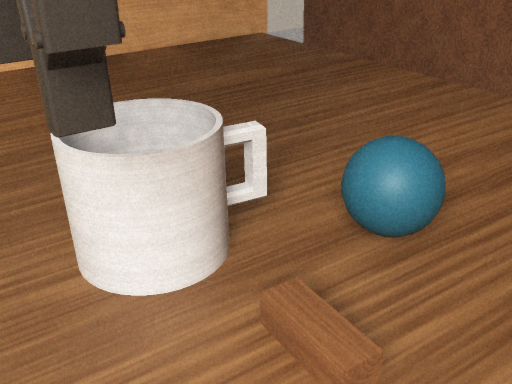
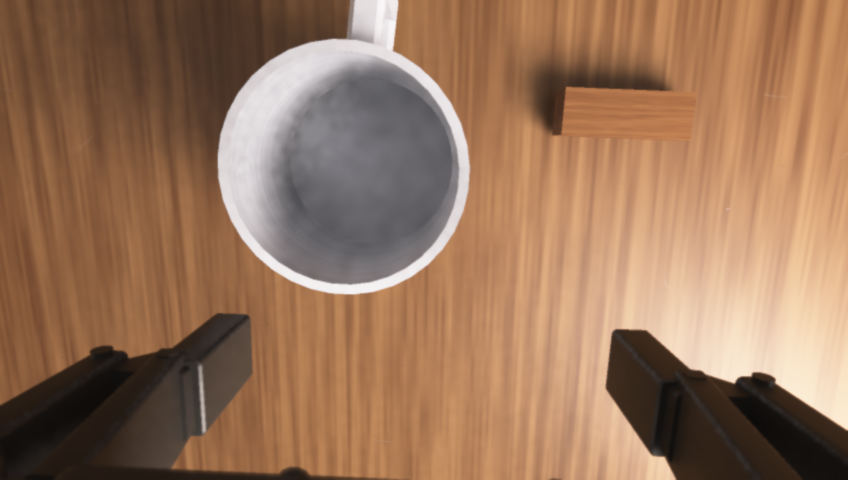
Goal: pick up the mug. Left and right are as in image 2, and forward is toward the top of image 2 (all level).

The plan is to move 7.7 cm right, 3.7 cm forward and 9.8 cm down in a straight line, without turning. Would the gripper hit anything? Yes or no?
Yes
